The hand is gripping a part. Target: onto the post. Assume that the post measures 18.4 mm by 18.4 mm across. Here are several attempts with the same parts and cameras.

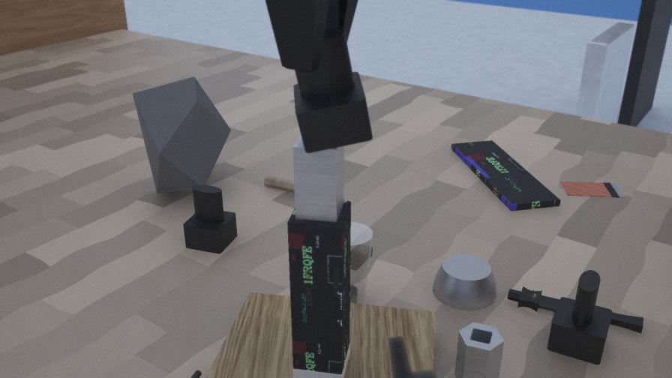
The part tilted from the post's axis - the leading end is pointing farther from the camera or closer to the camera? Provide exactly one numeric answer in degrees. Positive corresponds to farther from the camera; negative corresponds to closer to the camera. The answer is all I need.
8
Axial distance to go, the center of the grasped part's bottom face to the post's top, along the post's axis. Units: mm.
4.4 mm

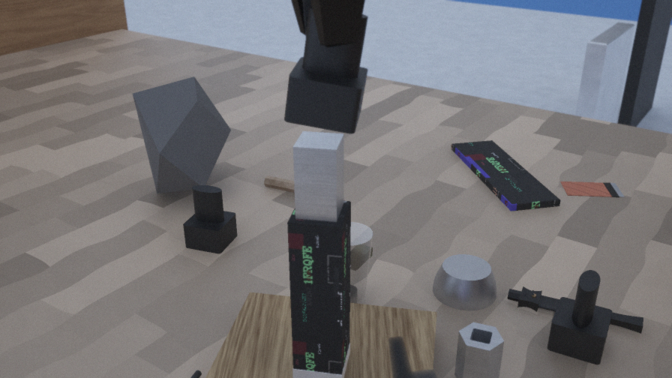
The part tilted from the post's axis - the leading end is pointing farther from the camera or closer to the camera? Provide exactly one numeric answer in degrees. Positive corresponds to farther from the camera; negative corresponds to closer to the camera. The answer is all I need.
2
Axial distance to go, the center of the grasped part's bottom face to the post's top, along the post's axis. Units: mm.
13.7 mm

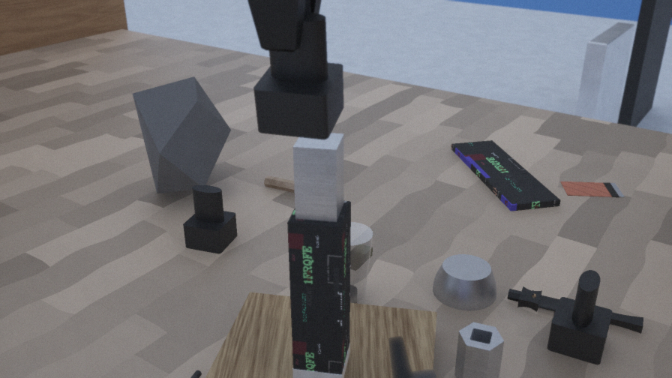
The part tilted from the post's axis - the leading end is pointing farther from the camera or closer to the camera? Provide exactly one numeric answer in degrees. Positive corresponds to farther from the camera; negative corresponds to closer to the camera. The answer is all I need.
9
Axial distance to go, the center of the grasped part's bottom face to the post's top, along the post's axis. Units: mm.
14.5 mm

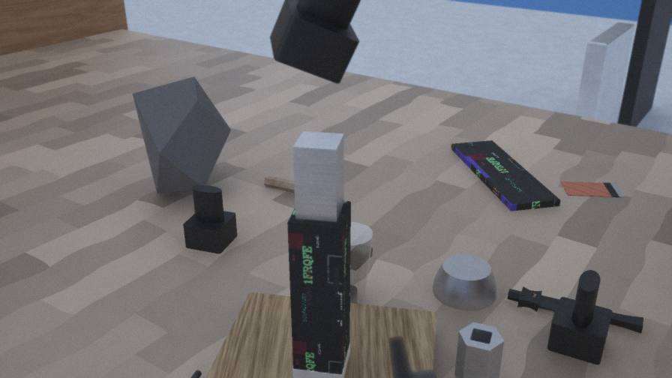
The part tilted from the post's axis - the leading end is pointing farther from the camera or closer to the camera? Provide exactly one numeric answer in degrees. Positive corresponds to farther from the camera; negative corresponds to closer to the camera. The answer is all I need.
3
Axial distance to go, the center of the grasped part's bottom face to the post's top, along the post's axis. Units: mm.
34.4 mm

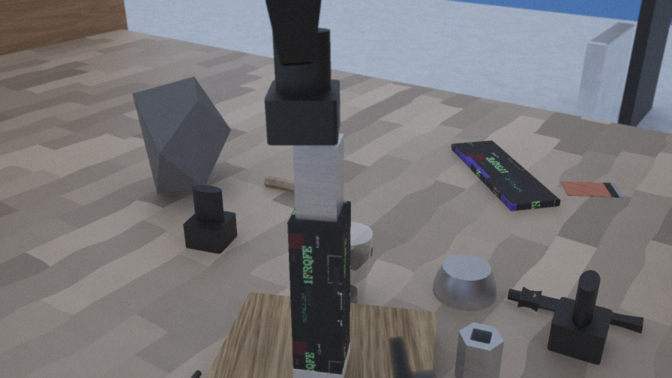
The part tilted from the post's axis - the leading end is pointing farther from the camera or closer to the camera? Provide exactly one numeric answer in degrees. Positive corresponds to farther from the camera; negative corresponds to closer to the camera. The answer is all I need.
0
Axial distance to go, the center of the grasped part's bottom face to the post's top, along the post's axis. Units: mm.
5.9 mm

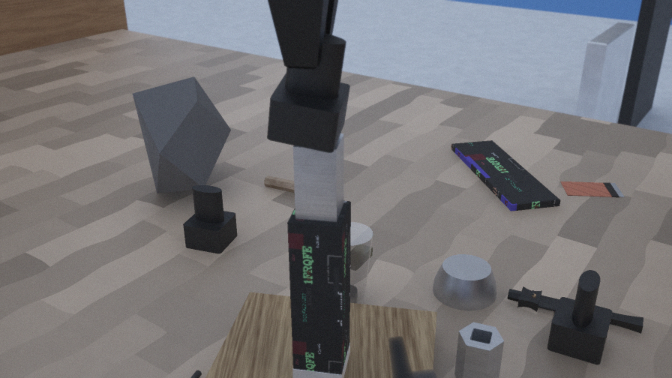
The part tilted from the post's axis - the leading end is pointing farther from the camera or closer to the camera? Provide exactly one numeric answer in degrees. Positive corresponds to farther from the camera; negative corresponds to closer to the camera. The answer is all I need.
9
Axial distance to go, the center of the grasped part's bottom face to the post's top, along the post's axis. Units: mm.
3.8 mm
